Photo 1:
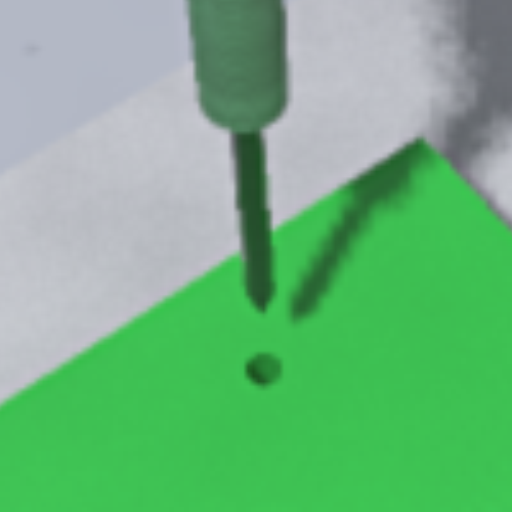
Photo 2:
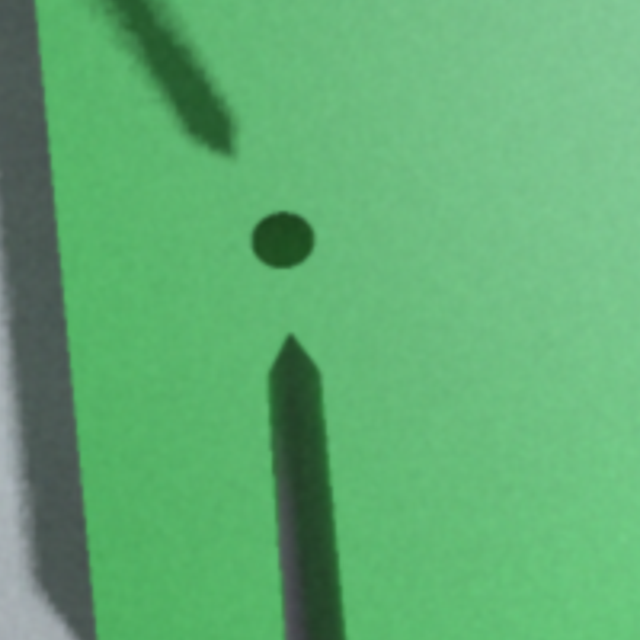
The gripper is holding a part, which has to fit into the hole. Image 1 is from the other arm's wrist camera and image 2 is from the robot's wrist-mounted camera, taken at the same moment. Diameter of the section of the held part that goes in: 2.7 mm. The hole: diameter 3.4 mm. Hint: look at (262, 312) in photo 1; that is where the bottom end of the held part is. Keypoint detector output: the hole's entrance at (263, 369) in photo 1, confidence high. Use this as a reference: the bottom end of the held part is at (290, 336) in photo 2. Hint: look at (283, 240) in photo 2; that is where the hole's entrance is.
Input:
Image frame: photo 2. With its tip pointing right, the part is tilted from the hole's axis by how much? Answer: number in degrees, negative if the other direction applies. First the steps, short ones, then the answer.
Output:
Tip at (290, 336)
20 mm back along its center line: (309, 572)
If it were straight, that would be at (311, 571)
The difference has a component of 1.4 px left
At about 22.78 px/mm, that's 1.4 / 22.78 = 0.1 mm
Its back end leans asin(0.1 / 20) = 0° that way
=> 0
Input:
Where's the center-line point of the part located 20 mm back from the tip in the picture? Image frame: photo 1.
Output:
(251, 189)
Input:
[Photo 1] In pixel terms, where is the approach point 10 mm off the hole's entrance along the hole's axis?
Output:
(259, 316)
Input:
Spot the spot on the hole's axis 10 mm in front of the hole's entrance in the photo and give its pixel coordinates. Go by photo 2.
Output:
(291, 338)
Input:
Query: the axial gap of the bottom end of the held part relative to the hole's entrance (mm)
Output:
10.4
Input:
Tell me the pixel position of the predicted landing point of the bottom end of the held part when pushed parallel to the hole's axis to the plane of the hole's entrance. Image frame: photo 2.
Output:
(281, 235)
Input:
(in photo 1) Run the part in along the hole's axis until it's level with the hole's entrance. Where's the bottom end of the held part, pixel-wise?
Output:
(266, 367)
